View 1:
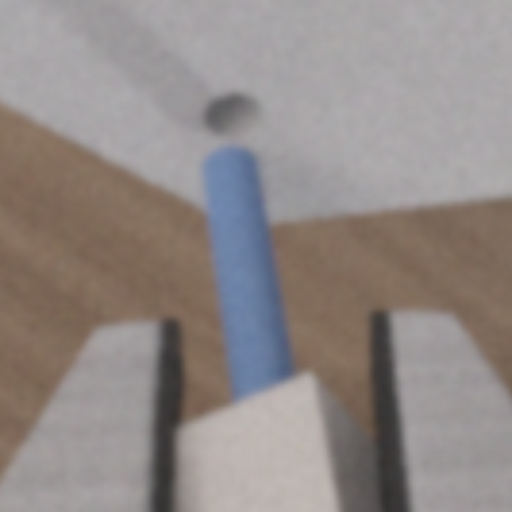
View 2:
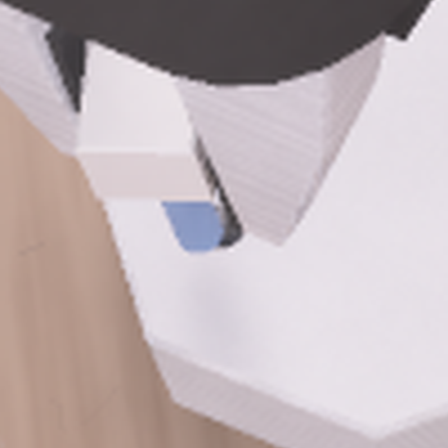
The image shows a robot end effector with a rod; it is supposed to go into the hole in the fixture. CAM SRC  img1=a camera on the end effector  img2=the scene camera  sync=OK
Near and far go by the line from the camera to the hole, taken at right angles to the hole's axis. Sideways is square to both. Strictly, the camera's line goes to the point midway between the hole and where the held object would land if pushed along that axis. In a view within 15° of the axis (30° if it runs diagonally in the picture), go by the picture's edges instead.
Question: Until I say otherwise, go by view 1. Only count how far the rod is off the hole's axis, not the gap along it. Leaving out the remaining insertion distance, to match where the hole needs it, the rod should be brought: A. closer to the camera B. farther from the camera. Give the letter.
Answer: A
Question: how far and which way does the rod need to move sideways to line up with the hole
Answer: 0.8 mm right
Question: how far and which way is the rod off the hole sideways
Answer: 0.8 mm left
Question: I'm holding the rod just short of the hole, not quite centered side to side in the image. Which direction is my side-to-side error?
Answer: Leftward.
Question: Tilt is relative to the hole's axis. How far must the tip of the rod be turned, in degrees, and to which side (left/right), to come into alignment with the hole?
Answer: 4 degrees, right
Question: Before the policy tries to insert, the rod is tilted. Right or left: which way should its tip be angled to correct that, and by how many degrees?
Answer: Right, 4 degrees
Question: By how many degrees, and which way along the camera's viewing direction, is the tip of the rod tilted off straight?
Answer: 4° toward the camera
